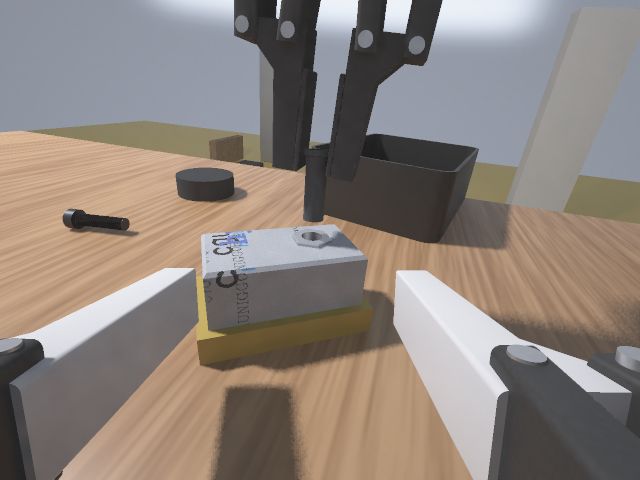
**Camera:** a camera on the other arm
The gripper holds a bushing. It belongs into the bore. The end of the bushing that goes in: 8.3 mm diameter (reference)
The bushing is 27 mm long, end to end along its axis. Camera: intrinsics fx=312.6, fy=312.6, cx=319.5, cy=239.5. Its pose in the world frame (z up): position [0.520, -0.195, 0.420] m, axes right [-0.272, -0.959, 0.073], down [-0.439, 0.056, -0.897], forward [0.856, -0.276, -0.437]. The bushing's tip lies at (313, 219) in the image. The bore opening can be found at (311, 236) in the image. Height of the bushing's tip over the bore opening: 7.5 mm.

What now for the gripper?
Swing the bushing's tail end 6° closer to the camera, pivoting on its tip. Then push it straight in.
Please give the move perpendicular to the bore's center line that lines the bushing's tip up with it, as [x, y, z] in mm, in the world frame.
[-0.1, 0.1, 0.0]
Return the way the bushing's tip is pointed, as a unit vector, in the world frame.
[-0.10, 0.02, -0.99]
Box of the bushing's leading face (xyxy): [303, 216, 323, 222]
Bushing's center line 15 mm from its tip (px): (315, 182)
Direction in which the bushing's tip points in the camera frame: [-0.07, 0.94, 0.34]
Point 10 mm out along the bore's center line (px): (313, 213)
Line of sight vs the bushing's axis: 74°
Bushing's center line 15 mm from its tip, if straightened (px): (315, 183)
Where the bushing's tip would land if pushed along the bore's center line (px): (312, 236)
